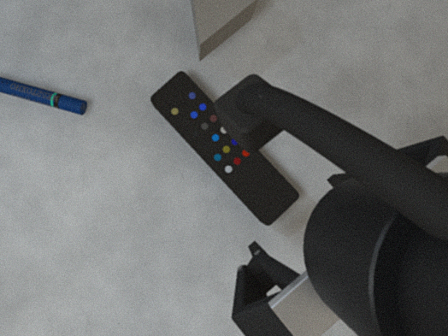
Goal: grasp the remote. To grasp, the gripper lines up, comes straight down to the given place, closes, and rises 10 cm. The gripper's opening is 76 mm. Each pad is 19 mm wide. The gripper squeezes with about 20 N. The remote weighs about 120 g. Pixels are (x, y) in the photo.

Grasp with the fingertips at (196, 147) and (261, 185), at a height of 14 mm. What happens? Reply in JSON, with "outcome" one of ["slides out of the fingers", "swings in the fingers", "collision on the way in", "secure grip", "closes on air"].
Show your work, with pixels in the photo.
Way in: a finger hits the remote at (273, 181).
Answer: {"outcome": "collision on the way in"}
